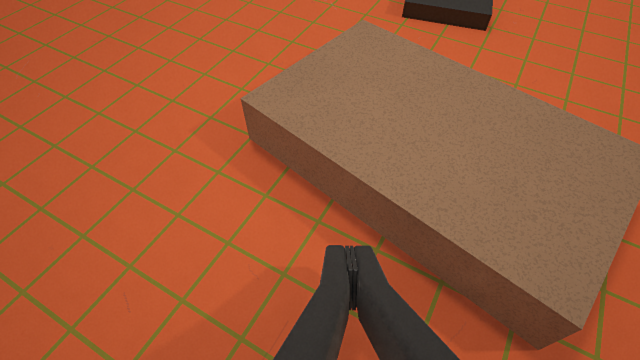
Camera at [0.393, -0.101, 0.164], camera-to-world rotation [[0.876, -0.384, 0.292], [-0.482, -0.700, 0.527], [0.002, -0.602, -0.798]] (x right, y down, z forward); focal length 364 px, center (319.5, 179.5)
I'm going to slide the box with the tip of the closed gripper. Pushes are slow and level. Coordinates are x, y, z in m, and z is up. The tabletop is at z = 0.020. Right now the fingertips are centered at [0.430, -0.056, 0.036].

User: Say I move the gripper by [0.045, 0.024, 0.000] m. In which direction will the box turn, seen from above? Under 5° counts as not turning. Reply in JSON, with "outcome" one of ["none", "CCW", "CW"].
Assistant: {"outcome": "none"}

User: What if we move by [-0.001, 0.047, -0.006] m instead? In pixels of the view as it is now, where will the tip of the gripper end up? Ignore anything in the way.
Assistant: [290, 185]

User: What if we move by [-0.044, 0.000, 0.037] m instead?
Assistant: [214, 279]

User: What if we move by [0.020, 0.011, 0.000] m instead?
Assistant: [376, 219]

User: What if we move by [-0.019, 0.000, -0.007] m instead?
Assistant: [303, 294]

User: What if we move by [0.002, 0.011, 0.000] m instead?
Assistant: [337, 239]

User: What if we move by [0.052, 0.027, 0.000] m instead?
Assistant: [414, 163]
